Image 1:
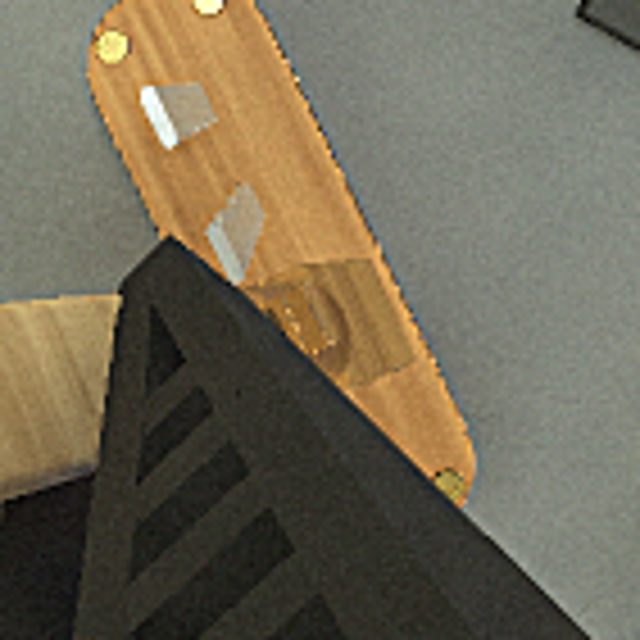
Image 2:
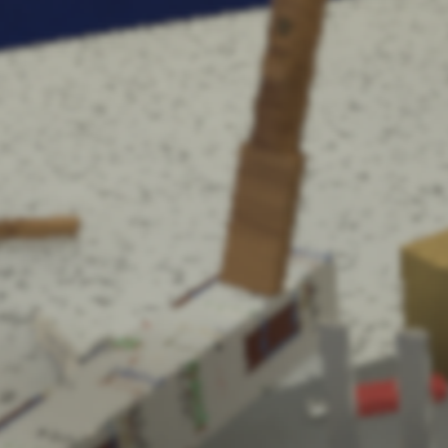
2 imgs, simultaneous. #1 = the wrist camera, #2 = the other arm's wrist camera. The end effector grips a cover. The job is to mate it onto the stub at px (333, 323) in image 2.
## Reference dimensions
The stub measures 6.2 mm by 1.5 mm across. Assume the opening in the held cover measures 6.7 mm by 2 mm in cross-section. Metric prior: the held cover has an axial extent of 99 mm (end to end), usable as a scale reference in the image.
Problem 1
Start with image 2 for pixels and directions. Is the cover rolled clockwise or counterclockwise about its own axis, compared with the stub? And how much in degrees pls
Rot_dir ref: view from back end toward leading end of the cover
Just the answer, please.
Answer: 0 degrees
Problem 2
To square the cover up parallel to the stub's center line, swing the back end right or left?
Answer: left
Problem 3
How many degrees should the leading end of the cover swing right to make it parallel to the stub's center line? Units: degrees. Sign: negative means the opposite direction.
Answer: 14
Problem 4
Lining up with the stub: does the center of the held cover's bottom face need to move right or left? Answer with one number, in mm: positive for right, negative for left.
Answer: 13.7
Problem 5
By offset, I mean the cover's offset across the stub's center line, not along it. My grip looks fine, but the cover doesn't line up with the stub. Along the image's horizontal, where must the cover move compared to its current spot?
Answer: To the right of it.
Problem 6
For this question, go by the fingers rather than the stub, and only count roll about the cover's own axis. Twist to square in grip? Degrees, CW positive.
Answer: -19°
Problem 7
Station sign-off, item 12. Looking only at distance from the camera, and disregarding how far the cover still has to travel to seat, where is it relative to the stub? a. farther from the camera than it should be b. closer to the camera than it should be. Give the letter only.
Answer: b
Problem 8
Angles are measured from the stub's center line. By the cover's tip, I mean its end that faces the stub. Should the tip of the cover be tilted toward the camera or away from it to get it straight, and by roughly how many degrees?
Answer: Away from the camera, 5°
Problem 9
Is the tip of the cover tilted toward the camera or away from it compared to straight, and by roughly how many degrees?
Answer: Toward the camera, 5°
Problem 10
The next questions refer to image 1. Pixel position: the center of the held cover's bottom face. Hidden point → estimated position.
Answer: [365, 322]
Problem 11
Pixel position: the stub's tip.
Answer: [225, 253]
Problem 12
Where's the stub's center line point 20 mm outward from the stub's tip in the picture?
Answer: [214, 276]
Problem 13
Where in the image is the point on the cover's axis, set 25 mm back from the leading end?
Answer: [293, 339]
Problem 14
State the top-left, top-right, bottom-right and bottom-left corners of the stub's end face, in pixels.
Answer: [204, 228], [218, 222], [246, 278], [232, 285]
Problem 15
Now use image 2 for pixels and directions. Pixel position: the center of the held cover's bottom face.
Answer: [251, 288]
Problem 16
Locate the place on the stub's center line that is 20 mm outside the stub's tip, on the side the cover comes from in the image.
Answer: [324, 218]
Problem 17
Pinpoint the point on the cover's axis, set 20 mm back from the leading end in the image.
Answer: [269, 176]
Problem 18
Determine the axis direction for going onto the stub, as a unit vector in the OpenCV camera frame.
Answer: [0.02, 0.93, 0.36]
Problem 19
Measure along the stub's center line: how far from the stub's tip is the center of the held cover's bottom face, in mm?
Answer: 9.9 mm
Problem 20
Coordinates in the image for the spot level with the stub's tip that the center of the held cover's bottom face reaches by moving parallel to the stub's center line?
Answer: [257, 339]
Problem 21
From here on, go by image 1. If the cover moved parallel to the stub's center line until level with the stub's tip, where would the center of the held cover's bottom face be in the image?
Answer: [363, 308]
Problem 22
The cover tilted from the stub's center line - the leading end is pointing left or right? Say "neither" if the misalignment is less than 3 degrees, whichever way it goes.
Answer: right
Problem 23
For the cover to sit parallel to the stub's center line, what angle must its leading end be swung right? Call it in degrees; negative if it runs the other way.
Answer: -14
